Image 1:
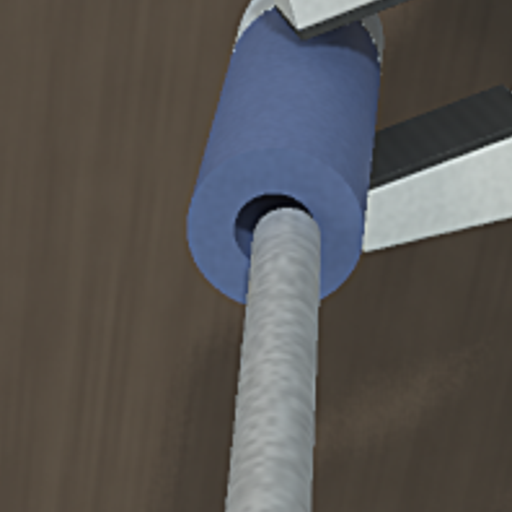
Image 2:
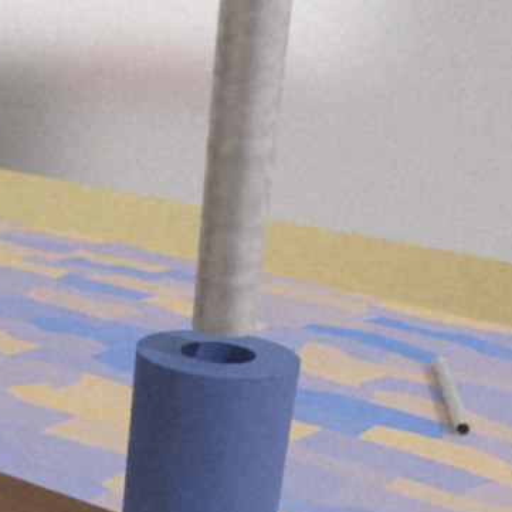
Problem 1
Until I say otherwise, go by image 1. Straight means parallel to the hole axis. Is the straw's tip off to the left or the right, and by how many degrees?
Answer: The left, 3°
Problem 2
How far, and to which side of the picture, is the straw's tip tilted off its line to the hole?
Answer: 3° to the left
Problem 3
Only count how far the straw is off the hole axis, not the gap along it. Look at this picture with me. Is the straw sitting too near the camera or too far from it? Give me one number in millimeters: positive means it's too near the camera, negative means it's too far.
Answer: +0.7 mm
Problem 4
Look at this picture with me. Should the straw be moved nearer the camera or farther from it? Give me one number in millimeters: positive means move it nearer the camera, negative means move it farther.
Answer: -0.7 mm
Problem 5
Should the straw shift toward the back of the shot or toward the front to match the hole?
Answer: Toward the back
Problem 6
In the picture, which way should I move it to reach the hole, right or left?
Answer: left
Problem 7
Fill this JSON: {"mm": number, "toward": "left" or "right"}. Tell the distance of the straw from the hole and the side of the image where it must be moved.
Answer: {"mm": 1.0, "toward": "left"}
